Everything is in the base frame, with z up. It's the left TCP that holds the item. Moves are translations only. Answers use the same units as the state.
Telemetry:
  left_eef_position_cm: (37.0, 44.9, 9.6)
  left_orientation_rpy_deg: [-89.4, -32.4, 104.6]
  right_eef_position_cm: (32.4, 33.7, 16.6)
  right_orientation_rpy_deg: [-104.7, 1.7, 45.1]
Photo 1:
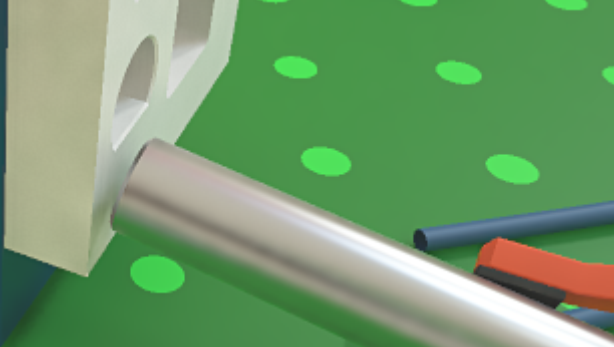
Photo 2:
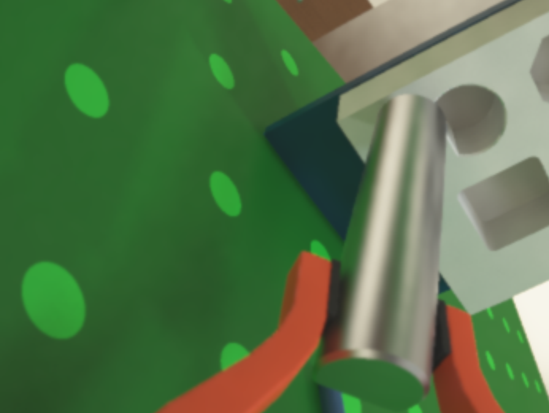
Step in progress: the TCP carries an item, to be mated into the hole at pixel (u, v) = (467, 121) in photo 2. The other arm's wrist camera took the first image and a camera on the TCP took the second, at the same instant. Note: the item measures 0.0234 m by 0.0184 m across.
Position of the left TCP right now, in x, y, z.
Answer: (37.0, 44.9, 9.6)

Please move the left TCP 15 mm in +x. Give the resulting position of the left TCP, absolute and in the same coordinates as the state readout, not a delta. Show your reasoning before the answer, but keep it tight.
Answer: Now at (37.0, 44.9, 9.6)
Move by (1.5, 0.0, 0.0)
x: 37.0 + 1.5 = 38.5
y: 44.9 + 0.0 = 44.9
z: 9.6 + 0.0 = 9.6
Answer: (38.5, 44.9, 9.6)
